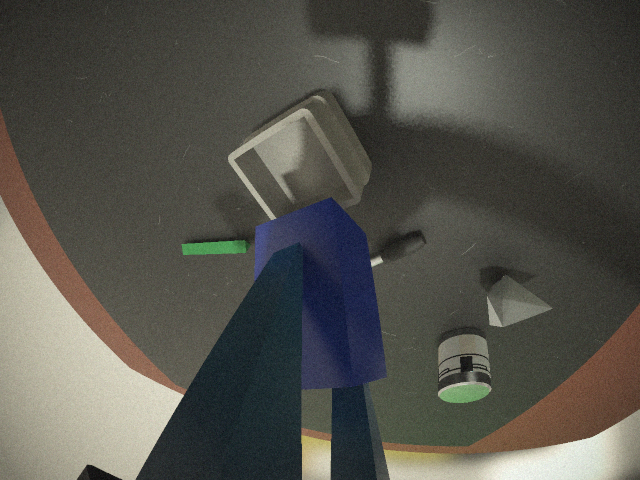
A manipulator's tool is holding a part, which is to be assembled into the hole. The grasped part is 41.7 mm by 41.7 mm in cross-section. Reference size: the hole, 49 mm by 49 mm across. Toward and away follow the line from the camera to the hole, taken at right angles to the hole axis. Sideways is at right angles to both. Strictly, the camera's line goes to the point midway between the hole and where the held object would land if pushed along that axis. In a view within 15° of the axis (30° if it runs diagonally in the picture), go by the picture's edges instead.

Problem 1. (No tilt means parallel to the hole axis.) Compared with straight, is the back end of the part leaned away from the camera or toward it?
Away from the camera

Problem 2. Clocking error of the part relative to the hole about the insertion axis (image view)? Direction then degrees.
CW 5 deg

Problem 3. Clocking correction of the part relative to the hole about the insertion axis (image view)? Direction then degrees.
CCW 5 deg

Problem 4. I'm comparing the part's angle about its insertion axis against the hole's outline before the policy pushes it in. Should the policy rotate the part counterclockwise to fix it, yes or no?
Yes.

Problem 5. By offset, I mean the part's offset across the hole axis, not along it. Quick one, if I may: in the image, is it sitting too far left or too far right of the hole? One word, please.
right

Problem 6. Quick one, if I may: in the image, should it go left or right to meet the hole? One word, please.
left

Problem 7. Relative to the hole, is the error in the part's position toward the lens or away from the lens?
Away from the lens

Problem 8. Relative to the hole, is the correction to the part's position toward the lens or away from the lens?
Toward the lens

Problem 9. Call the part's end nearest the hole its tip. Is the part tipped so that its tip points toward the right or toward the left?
Its tip points toward the left.

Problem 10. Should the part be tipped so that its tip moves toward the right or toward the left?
Its tip should move toward the right.
